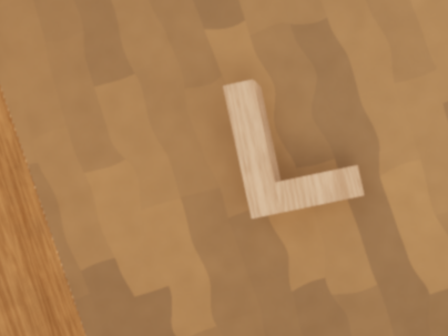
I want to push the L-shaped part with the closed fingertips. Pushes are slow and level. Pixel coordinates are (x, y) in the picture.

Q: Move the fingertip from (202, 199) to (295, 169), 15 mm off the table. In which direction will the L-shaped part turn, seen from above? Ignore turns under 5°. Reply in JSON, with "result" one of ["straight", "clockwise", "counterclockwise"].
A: {"result": "counterclockwise"}
